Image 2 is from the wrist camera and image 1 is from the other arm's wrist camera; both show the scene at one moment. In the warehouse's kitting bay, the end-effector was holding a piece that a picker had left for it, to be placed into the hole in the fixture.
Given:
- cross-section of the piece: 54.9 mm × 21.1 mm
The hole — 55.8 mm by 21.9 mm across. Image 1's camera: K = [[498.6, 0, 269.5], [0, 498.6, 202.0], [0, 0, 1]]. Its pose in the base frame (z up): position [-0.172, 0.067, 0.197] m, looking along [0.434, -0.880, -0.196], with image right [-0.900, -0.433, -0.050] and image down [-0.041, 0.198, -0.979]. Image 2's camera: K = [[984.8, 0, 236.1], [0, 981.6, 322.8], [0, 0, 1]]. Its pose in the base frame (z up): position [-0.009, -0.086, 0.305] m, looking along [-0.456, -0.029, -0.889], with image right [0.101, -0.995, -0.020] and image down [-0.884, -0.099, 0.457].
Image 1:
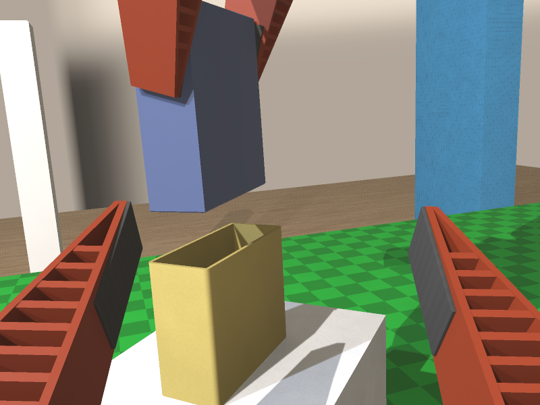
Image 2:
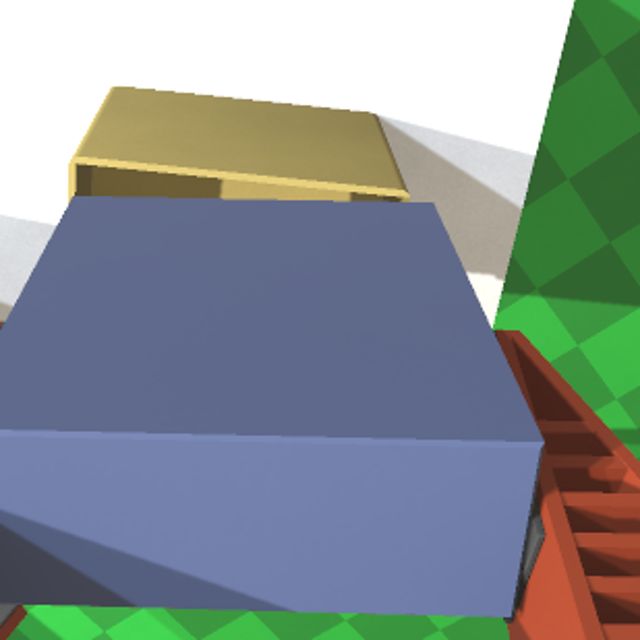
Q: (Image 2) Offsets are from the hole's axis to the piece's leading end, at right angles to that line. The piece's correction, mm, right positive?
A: -3.0 mm

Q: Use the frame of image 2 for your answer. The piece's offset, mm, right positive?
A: 3.0 mm

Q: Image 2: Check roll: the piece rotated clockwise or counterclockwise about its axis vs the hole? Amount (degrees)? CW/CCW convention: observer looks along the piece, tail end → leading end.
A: Counterclockwise, 5°

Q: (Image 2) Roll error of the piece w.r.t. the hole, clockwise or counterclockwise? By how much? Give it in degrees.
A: Counterclockwise, 5°

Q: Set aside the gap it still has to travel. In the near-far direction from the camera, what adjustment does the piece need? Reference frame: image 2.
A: Move it farther from the camera.

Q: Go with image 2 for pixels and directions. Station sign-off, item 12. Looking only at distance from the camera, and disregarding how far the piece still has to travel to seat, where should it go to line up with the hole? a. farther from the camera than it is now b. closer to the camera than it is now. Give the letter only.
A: a

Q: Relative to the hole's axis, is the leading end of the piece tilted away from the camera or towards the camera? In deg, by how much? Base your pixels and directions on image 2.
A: Away, 1°

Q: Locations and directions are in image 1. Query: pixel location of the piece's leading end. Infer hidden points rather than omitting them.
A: [214, 196]

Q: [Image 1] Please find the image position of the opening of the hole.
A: [221, 242]

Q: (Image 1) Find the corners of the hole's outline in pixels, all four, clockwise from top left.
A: [151, 261], [233, 223], [278, 226], [206, 268]

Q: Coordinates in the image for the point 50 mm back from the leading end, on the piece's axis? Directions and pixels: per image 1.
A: [202, 61]

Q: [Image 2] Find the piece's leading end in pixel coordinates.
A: [251, 261]

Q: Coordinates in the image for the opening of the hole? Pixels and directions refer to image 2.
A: [233, 240]

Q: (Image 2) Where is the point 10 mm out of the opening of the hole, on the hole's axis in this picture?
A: [232, 263]

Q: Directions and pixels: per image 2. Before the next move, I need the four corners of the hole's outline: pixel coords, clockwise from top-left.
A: [75, 163], [403, 197], [381, 311], [72, 280]

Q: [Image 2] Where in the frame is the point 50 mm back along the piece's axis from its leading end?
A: [246, 434]

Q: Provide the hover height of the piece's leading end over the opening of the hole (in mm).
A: 17.1 mm

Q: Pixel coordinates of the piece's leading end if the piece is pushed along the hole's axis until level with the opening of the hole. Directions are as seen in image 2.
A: [252, 222]

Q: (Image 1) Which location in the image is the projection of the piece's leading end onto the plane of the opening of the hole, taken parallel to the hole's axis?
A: [217, 239]
